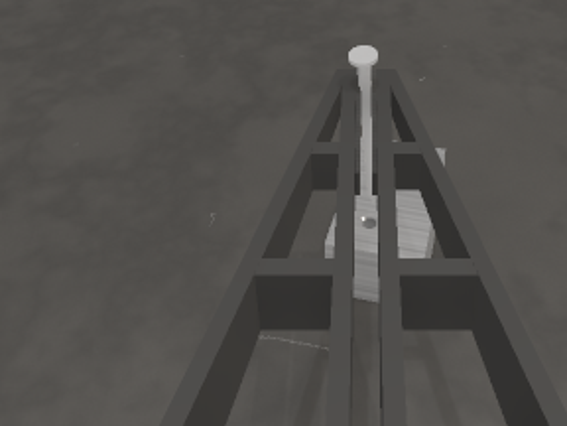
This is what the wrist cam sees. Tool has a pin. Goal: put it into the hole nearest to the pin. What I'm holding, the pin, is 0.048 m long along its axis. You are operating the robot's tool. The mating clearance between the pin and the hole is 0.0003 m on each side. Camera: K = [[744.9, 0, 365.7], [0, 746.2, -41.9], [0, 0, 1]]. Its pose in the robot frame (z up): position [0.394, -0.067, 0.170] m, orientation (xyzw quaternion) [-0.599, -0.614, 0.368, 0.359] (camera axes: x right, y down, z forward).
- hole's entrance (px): (369, 221)
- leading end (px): (373, 203)
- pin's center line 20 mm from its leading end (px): (369, 147)
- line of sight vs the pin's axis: 40.8 deg
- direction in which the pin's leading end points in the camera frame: [0.06, 0.86, 0.51]
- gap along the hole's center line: 7 mm
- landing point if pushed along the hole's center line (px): (373, 222)
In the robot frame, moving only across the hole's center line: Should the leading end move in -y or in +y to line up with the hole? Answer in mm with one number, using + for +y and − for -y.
-1
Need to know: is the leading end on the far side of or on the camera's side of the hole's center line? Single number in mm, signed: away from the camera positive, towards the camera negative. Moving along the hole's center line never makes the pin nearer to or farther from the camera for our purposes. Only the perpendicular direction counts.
0
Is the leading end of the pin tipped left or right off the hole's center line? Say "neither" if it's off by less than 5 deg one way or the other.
neither
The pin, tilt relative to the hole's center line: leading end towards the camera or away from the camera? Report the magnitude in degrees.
2.9 deg away
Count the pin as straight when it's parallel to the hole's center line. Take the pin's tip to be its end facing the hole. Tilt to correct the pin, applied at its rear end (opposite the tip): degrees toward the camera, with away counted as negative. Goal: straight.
-2.9°
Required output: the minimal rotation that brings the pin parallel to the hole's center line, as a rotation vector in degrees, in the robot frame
[-3, -3, 0]
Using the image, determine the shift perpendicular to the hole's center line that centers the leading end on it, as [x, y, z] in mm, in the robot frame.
[-0.3, -1.1, 0.0]
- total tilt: 4.3 deg
